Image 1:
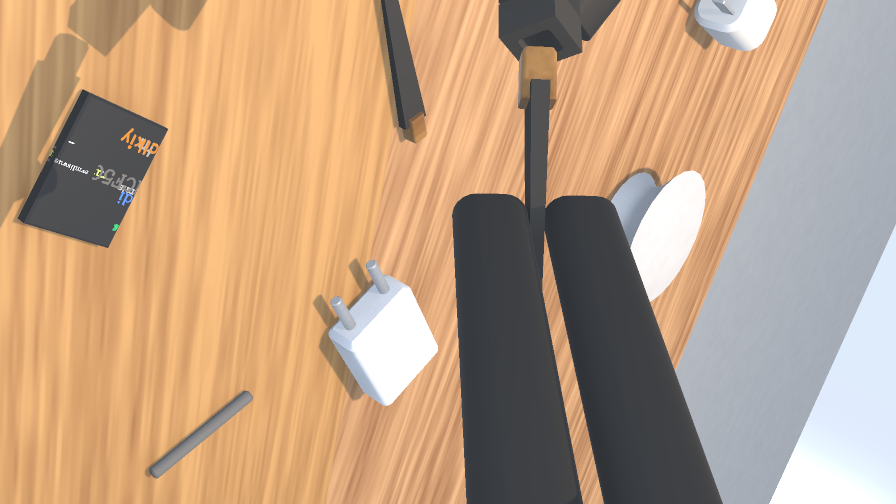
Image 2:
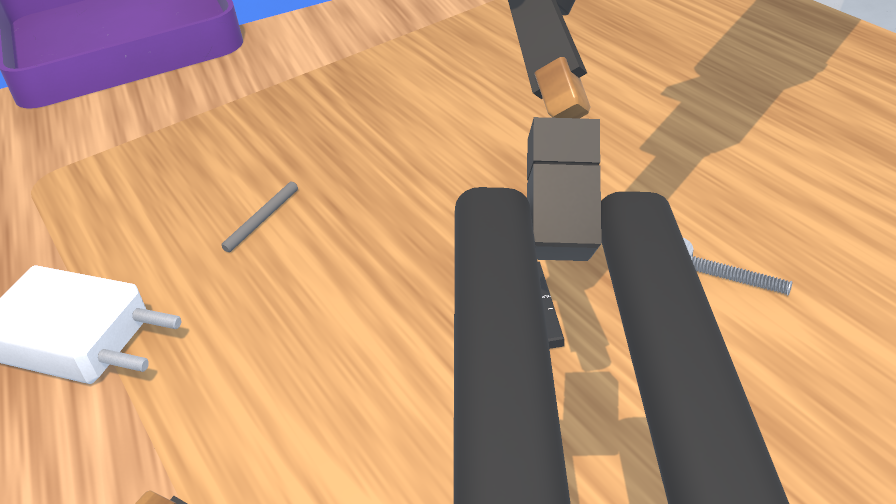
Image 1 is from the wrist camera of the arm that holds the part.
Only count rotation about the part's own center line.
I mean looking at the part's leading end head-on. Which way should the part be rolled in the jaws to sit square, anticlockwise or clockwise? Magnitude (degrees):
Anticlockwise, 0.1°
